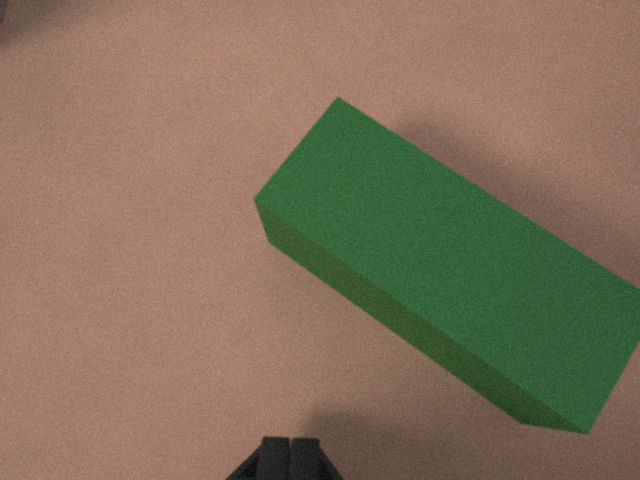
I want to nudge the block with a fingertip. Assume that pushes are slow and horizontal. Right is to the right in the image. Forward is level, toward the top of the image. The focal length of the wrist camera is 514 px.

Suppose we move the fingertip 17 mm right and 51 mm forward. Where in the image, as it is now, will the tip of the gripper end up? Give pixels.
(358, 253)

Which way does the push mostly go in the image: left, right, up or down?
up

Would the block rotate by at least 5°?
Yes
